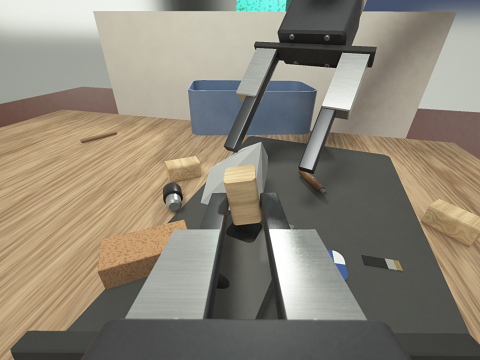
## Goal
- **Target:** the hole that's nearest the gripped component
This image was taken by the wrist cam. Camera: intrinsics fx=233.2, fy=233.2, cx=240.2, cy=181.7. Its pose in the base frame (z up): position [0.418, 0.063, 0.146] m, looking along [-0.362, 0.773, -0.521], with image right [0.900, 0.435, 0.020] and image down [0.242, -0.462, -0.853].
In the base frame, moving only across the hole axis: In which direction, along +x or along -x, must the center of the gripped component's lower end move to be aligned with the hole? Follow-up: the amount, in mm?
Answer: +x, 0.3 mm
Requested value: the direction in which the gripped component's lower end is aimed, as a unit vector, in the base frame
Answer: [0.15, 0.09, -0.98]
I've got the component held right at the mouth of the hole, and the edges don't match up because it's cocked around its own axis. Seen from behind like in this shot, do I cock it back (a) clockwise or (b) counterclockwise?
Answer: a
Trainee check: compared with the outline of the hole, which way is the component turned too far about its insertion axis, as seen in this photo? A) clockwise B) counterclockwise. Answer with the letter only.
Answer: B
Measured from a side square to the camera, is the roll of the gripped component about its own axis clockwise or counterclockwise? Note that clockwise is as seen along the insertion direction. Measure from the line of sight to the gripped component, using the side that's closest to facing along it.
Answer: clockwise
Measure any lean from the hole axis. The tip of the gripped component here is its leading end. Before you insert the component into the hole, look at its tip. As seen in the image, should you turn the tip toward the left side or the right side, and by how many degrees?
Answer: The left side, 10 degrees
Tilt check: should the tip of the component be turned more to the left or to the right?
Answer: left
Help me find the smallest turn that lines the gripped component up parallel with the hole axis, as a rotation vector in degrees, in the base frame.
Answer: [-5, 9, 0]
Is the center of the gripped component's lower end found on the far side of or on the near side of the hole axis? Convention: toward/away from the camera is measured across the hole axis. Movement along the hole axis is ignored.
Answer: far side
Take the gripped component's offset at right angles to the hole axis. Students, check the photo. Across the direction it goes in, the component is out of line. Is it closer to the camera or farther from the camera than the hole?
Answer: Farther
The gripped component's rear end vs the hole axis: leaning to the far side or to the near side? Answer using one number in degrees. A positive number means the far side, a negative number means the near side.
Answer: -1
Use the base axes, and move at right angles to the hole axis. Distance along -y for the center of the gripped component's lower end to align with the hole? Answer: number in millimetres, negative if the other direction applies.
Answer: 5.2
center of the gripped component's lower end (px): (247, 214)
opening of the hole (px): (244, 229)
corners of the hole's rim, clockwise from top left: (237, 215), (264, 224), (252, 244), (223, 233)
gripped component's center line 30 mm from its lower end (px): (241, 182)
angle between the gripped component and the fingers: 76°
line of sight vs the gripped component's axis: 50°
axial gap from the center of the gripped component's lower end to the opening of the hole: 10.7 mm
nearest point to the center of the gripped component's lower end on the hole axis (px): (244, 218)
